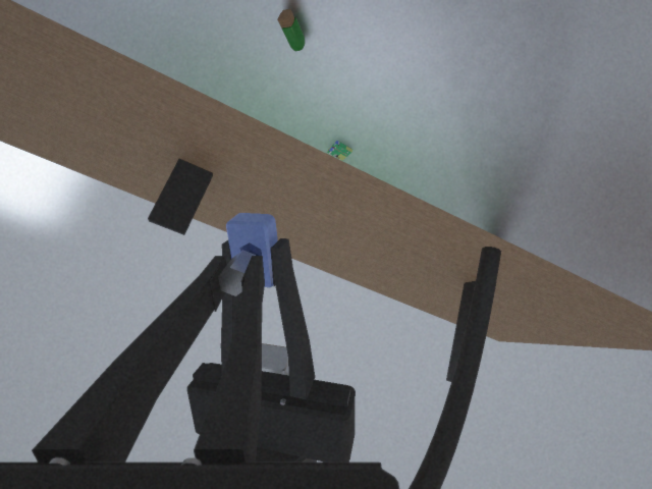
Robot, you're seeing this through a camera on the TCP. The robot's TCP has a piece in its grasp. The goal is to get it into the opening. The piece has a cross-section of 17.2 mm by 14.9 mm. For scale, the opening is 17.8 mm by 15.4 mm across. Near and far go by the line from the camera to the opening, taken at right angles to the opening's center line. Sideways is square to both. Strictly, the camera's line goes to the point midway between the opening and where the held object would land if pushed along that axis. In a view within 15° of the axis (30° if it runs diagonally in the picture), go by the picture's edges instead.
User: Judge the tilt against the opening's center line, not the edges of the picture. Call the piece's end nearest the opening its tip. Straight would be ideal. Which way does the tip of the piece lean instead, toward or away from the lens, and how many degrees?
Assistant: Away from the lens, 16°

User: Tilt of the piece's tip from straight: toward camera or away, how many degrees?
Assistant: Away, 16°

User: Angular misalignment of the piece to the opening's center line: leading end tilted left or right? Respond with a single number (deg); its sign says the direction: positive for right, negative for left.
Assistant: -4

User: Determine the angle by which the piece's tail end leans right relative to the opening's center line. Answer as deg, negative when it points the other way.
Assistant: 4

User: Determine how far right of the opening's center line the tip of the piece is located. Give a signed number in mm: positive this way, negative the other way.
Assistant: 0.8

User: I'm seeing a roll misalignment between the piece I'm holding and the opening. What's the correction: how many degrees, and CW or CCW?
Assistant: 5° CW

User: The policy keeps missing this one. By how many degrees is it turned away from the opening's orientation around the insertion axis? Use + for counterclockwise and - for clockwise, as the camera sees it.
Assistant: 5°

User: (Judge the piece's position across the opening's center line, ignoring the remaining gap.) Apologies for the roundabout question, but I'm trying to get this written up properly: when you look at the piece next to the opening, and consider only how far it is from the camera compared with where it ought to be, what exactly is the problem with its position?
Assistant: It's too close to the camera

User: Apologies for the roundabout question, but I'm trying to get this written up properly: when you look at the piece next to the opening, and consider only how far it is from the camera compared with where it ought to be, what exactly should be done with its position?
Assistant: Move it farther from the camera

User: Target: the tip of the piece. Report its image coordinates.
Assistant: (245, 262)

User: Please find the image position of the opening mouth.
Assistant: (251, 254)

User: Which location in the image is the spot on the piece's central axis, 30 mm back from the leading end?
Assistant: (233, 280)

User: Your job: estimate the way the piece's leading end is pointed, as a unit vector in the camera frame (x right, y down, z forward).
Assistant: [0.01, -0.28, 0.96]

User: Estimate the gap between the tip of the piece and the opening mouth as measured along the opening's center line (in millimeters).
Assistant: 12.1 mm

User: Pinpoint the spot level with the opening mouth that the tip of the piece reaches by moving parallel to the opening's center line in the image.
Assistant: (253, 253)

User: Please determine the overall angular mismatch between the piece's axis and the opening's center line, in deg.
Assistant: 17°
